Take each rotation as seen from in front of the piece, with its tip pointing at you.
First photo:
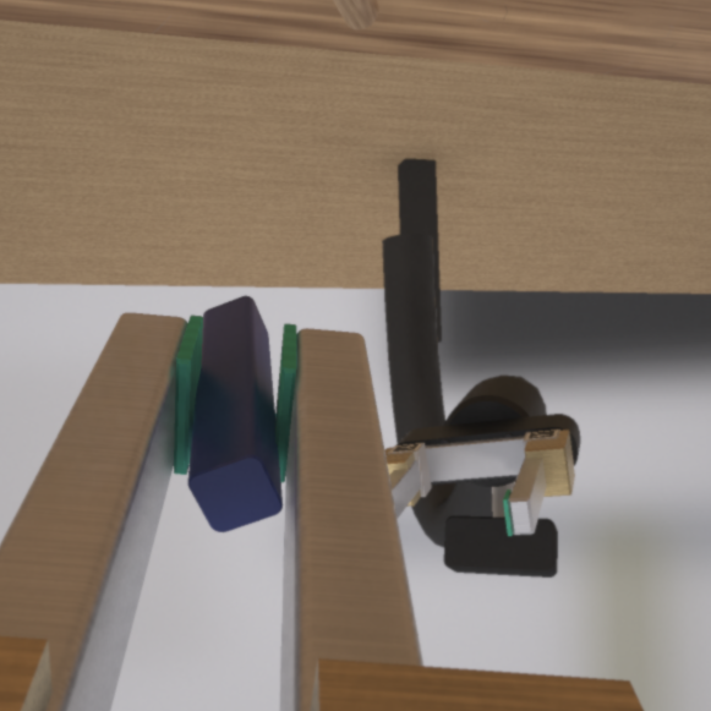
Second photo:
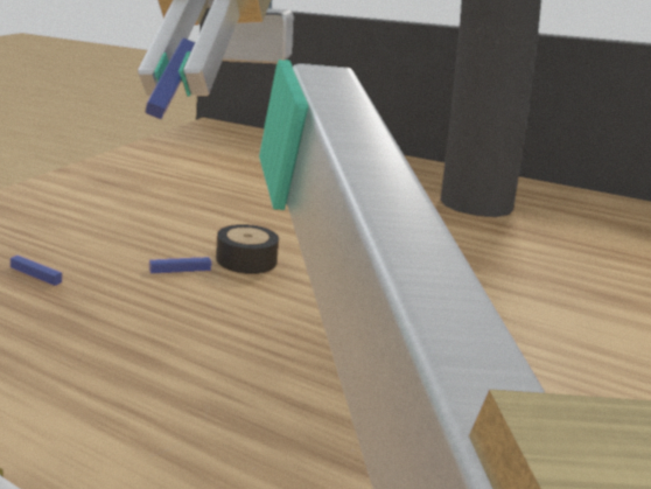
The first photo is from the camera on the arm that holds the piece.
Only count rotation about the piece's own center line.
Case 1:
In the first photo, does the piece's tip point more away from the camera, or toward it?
away
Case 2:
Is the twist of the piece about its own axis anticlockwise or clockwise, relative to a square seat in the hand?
clockwise
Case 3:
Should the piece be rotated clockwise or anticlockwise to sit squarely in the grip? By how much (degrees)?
25.9° anticlockwise
